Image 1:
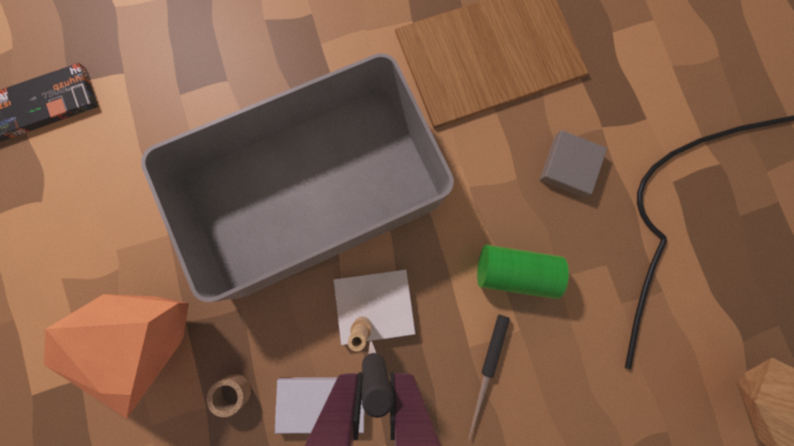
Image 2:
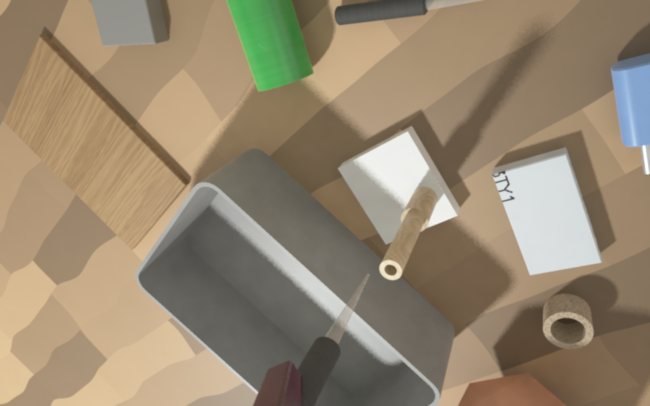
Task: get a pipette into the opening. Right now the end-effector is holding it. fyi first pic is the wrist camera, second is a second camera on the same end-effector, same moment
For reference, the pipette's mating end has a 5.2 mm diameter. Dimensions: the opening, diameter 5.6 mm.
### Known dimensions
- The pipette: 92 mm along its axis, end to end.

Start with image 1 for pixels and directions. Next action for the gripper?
Tilt the pipette's back end 2° left, pivoting on its tip. Shift the pipette 8 mm left and 2 mm down in the image. Then slide it straight in.
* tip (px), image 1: [370, 342]
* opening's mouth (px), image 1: [356, 341]
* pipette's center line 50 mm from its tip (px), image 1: [373, 366]
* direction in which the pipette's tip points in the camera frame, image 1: [-0.08, 0.10, 0.99]
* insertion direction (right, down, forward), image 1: [-0.04, 0.13, 0.99]
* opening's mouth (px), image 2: [390, 270]
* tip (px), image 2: [368, 274]
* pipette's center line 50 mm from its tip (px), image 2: [323, 354]
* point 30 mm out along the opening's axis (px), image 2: [370, 312]
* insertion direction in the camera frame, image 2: [0.36, -0.42, 0.83]
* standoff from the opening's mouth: 15 mm
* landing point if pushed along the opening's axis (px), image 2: [378, 255]
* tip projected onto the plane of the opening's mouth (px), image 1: [371, 338]
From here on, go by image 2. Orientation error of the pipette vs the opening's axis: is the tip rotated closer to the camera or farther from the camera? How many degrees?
farther, 3°
